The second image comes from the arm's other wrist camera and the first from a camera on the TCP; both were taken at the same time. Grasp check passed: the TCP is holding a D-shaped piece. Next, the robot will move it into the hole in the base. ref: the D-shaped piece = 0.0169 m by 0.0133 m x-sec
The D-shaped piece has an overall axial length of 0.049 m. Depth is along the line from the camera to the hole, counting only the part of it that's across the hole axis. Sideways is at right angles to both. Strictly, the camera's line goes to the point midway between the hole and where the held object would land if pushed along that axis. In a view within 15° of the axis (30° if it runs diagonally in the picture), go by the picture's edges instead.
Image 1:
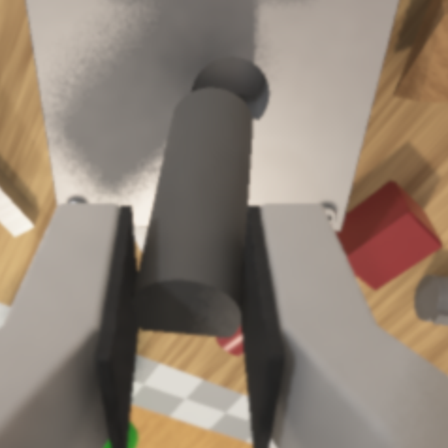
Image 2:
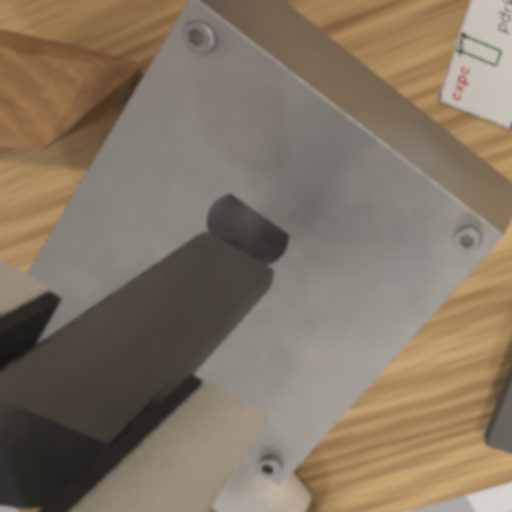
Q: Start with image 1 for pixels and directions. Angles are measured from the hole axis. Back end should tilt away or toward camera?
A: toward

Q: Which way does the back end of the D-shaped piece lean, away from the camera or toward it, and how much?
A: Away from the camera, 8 degrees.

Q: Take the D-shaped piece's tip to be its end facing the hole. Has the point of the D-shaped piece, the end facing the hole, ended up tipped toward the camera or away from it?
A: Toward the camera

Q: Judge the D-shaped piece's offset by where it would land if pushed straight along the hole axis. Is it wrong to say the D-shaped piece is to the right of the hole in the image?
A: Yes

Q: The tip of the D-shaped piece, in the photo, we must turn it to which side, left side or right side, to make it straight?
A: left
